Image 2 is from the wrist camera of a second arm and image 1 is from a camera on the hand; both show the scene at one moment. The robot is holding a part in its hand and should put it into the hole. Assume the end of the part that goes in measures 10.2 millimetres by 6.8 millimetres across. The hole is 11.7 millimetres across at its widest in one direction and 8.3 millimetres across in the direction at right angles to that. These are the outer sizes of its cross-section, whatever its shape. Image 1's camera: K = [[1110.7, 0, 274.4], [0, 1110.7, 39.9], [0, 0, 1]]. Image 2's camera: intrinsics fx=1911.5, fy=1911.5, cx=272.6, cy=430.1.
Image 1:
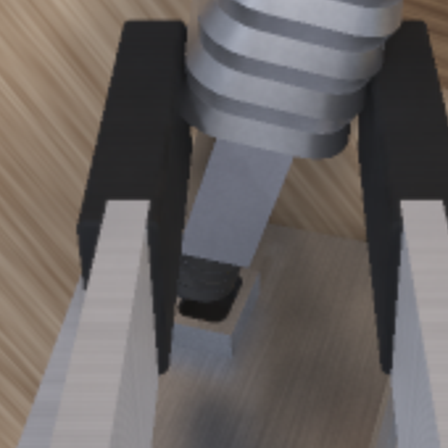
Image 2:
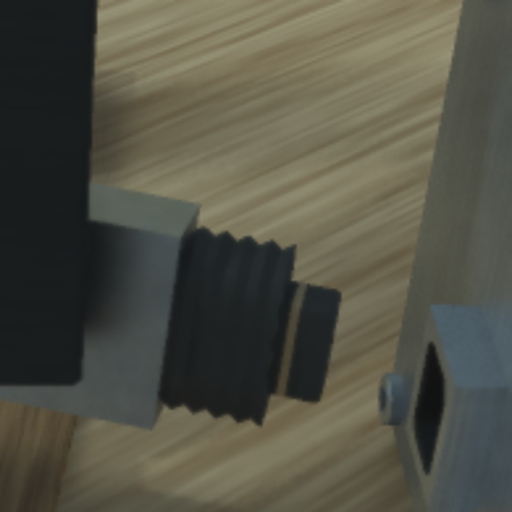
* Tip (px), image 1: (193, 276)
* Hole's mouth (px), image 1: (210, 294)
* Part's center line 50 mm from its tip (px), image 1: (278, 42)
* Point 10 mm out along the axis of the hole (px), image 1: (208, 251)
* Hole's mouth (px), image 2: (429, 408)
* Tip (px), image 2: (330, 347)
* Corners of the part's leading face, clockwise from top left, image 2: (342, 290), (325, 380), (318, 405), (336, 312)
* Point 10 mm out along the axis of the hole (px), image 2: (332, 408)
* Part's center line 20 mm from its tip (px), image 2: (131, 307)
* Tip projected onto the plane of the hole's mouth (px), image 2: (441, 348)
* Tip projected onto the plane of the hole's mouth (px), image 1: (195, 325)

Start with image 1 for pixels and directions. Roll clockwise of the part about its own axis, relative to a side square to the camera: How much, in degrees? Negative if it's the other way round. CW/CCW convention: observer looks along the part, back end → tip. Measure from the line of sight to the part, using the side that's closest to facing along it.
-11

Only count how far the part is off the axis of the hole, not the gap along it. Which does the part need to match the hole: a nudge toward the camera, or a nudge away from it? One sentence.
It needs a nudge away from the camera.

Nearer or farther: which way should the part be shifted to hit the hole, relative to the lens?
Farther

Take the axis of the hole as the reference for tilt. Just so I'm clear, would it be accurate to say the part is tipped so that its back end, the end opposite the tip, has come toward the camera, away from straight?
Yes

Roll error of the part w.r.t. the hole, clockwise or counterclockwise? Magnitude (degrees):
Counterclockwise, 16 degrees
